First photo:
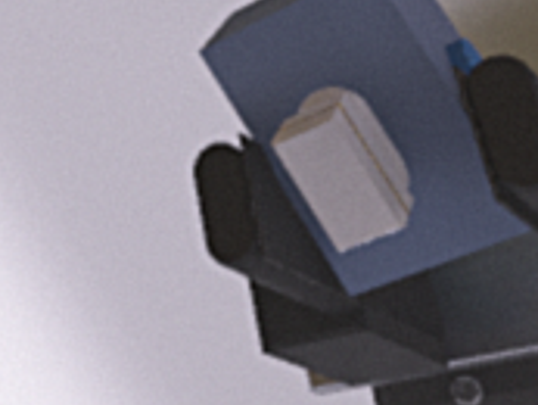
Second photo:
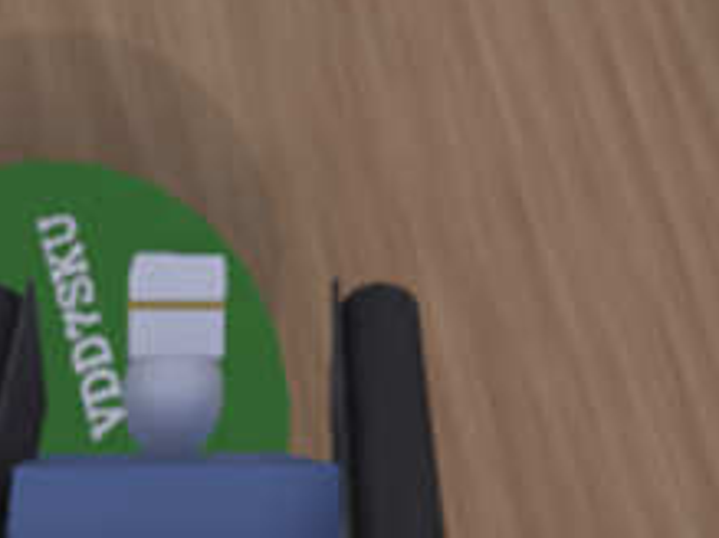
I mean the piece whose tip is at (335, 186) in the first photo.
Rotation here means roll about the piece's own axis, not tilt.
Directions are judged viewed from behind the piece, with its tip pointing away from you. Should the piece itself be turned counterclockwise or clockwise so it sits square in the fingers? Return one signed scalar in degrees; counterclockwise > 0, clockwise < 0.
7
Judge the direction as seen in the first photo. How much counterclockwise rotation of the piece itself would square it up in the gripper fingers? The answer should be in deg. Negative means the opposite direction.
-7
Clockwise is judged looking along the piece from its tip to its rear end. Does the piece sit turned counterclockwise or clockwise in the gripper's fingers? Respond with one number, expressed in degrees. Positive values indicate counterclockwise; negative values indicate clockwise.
7
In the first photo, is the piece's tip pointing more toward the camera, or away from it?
toward
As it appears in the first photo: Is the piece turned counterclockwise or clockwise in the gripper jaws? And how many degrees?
7 degrees counterclockwise
